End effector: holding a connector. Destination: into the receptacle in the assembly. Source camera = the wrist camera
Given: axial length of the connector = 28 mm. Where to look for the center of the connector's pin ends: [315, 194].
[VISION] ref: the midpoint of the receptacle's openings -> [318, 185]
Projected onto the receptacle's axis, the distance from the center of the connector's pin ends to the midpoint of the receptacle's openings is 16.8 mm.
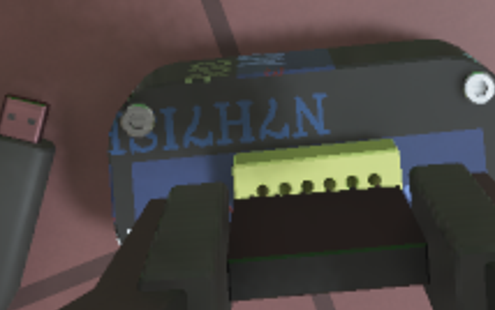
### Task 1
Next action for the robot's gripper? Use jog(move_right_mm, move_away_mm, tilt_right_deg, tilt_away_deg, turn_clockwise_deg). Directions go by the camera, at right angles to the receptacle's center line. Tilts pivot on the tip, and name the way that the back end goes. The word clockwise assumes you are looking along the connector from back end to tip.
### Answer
jog(0.6, 3.8, 0, 0, -1)
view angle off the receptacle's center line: 16 degrees
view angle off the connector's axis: 17 degrees
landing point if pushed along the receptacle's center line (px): [310, 162]
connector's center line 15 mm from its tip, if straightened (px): [321, 231]
